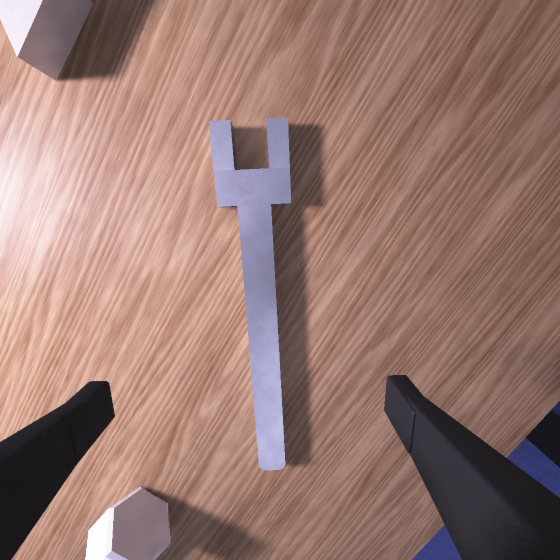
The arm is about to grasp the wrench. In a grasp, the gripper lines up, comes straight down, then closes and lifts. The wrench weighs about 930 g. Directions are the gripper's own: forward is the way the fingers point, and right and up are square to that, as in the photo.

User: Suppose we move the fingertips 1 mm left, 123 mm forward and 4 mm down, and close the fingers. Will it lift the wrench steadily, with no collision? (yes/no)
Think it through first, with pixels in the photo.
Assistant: Open fingertips: (199, 304) and (323, 302)
Their height above the table: 9 mm
Way in: clear.
The fingers overlap it by 5 mm from their tips.
Width at the pads: 24 mm
Once gripped, the pads press on it head-on.
Weight: about 930 g
Center of mass: (261, 302), 0 mm horizontally from the middle of where it's gripped
The pads can hold that.
Answer: yes
